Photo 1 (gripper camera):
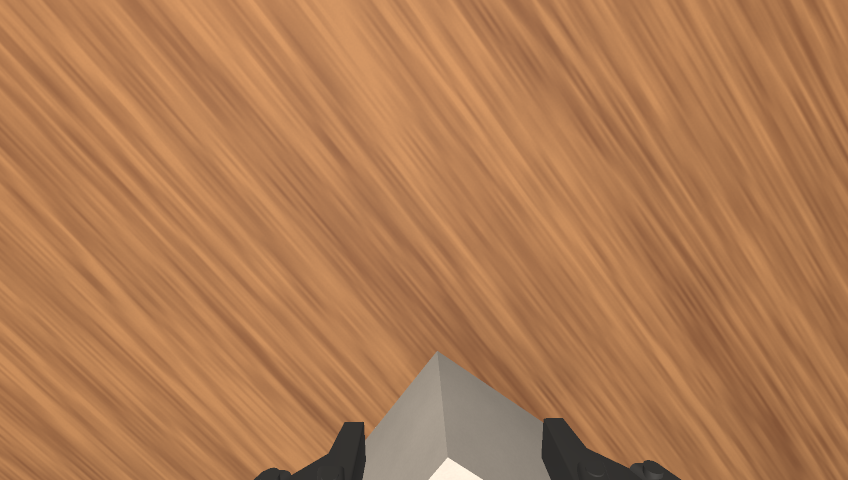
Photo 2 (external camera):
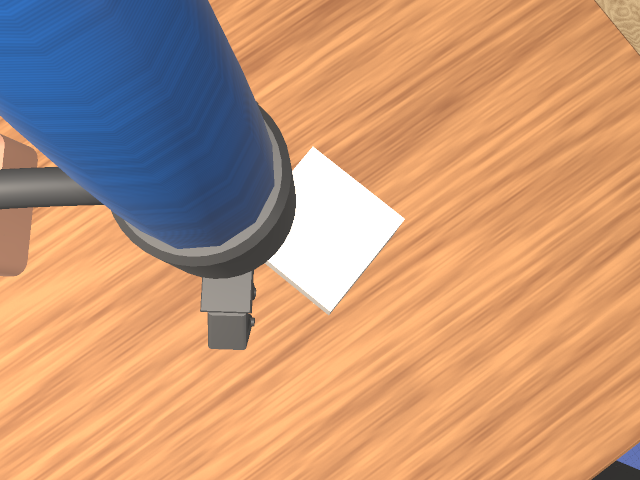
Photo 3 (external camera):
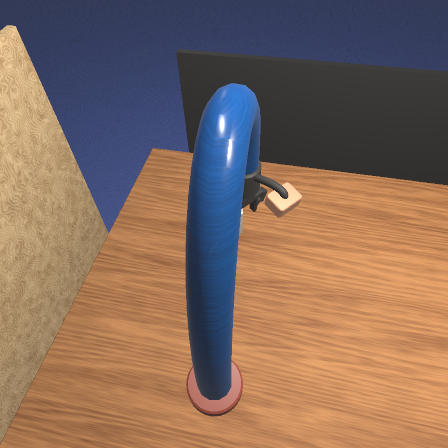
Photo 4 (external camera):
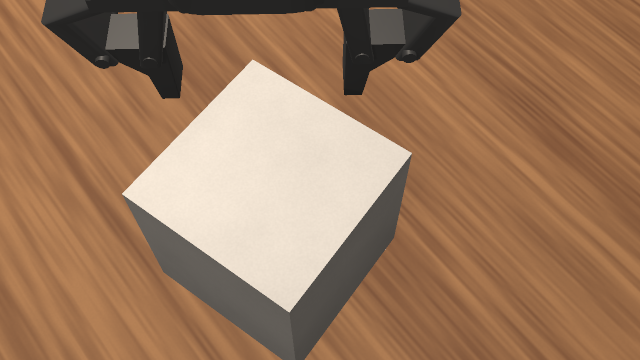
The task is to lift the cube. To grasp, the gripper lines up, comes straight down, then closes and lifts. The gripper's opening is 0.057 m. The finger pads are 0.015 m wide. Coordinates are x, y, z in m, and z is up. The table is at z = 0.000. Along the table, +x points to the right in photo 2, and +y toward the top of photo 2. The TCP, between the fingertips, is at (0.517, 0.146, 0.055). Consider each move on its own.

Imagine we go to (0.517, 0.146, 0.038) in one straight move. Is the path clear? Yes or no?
Yes

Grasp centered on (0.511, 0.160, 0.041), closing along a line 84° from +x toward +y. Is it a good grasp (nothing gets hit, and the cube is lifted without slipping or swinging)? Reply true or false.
false

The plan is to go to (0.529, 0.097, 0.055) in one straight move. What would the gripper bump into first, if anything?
The cube

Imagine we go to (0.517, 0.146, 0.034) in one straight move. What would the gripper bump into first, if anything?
Nothing
